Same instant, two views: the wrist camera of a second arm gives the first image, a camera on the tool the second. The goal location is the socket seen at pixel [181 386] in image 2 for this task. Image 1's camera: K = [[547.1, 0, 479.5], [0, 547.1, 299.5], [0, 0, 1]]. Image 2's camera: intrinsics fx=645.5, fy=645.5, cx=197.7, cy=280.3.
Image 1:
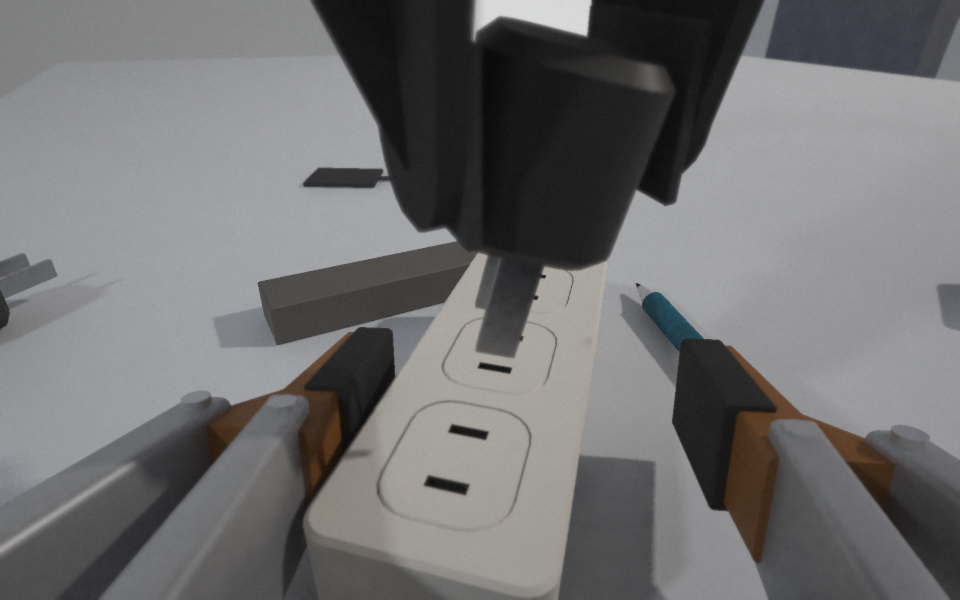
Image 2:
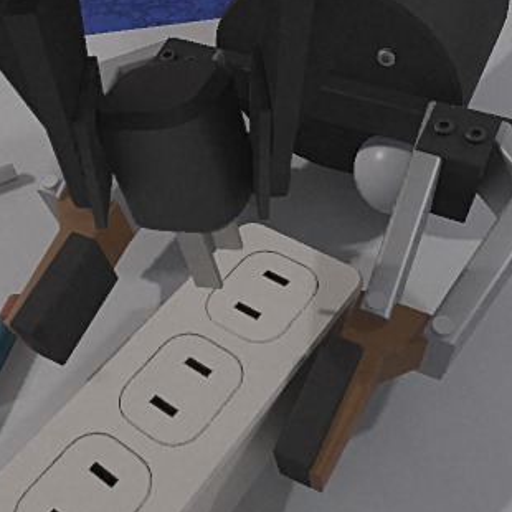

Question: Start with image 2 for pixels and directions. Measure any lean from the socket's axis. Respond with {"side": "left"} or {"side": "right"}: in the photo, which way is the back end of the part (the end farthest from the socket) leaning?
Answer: {"side": "left"}
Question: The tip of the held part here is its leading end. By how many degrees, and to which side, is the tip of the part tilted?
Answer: 8° to the right
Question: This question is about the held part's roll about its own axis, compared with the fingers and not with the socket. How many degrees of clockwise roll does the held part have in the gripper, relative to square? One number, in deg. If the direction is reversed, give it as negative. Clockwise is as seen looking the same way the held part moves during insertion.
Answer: 25
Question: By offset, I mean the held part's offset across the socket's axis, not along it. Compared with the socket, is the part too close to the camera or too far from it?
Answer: Too far
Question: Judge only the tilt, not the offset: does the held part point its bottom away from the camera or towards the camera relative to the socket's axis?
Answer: Towards
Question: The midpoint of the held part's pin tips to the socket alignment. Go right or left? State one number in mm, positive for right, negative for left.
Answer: -14
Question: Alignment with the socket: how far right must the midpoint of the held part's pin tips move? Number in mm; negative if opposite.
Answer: -14
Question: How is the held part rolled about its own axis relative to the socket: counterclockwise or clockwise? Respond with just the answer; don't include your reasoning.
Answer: Counterclockwise
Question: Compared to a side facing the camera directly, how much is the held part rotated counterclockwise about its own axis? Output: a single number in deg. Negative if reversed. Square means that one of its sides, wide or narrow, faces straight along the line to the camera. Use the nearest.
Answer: -35
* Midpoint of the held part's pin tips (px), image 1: [492, 330]
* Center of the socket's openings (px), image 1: [501, 351]
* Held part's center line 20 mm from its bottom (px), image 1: [523, 224]
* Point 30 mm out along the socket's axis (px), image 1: [507, 224]
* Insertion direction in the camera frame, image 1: [-0.02, 0.87, 0.49]
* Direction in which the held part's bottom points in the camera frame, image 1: [-0.22, 0.82, 0.52]
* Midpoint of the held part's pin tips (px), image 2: [220, 267]
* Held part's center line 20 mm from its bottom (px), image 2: [196, 197]
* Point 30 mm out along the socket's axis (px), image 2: [160, 308]
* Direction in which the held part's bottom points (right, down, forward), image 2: [0.28, 0.71, 0.65]
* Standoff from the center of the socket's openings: 19 mm
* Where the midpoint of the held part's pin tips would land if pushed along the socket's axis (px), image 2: [227, 317]
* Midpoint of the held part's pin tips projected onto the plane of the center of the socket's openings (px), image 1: [490, 418]
